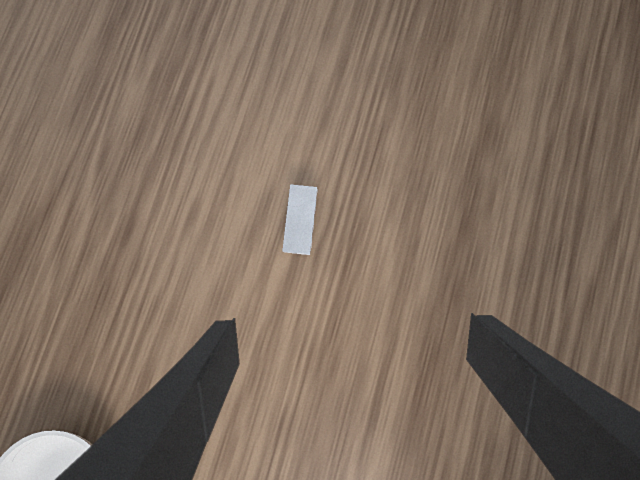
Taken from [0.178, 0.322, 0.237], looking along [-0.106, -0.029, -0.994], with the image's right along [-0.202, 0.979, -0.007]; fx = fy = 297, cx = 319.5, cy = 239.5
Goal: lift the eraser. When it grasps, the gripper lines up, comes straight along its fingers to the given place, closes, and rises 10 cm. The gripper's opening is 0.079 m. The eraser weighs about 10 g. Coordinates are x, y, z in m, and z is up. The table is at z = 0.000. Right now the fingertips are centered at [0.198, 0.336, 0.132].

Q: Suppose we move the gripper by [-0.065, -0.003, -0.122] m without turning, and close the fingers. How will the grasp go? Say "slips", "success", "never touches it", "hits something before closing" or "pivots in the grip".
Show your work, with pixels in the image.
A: Open fingertips: [298, 218] and [400, 216]
Their height above the table: 0.011 m
Way in: a finger hits the eraser at [298, 230].
Answer: hits something before closing

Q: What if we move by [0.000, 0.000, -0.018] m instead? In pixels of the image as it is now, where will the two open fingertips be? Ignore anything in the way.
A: [249, 331] and [446, 327]
